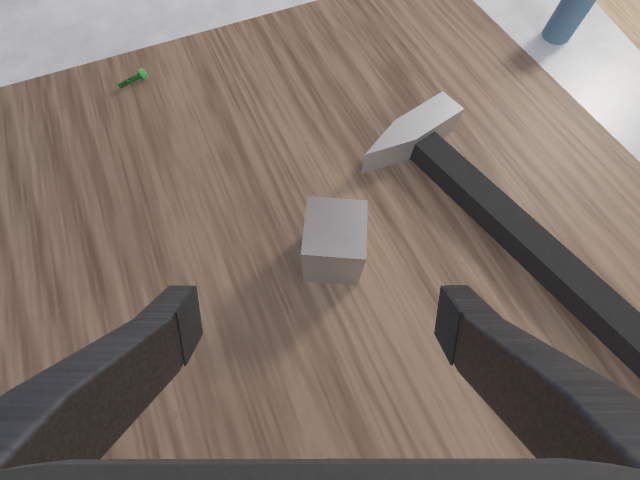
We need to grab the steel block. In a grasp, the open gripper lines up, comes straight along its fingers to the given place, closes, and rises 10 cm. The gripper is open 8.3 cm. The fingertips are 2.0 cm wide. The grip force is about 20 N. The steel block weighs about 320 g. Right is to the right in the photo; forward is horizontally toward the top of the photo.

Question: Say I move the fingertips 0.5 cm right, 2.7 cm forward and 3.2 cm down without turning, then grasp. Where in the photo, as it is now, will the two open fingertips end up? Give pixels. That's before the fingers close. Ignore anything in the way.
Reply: [241, 268] and [419, 268]

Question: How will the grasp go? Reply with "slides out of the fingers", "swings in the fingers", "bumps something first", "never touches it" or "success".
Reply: never touches it

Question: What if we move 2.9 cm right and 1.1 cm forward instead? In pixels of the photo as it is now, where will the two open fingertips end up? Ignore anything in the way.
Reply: [284, 279] and [512, 279]

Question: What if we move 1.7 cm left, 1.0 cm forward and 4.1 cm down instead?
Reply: [192, 310] and [370, 310]

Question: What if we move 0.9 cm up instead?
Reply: [190, 303] and [446, 303]

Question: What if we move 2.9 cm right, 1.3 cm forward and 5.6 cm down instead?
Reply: [295, 310] and [457, 310]

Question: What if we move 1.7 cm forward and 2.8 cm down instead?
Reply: [225, 287] and [412, 287]

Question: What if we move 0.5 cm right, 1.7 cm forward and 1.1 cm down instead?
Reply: [227, 273] and [435, 273]
